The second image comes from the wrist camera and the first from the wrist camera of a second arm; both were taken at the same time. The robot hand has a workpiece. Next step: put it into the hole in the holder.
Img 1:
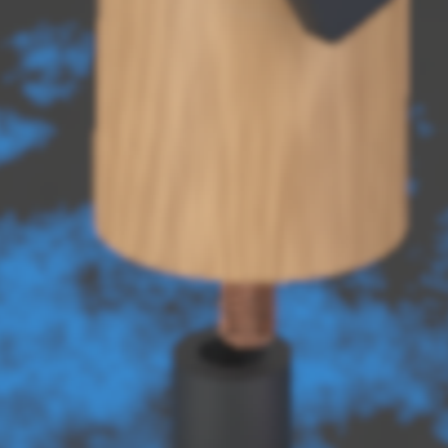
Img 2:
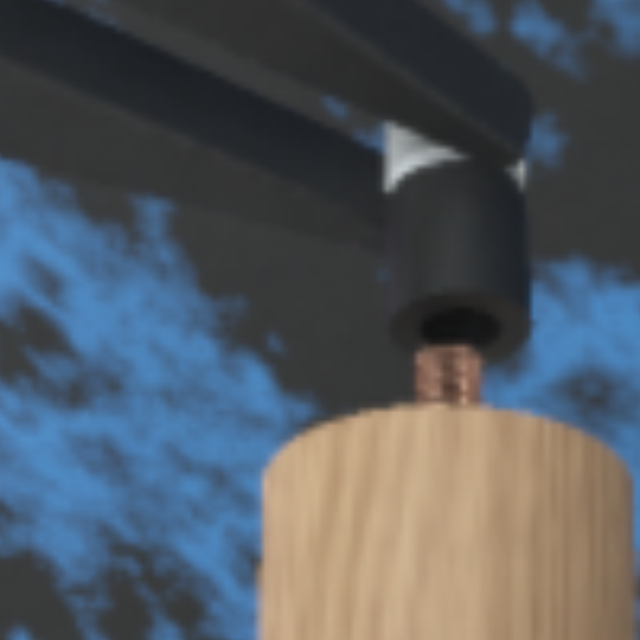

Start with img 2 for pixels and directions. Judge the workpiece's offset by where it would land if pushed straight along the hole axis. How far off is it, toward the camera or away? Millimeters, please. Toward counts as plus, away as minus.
-1 mm

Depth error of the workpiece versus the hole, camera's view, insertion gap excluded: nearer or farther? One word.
farther

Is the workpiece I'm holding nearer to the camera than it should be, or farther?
It's farther than it should be.

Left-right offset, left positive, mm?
1 mm

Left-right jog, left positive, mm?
-1 mm

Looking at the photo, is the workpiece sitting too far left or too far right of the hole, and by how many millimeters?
Too far left, 1 mm
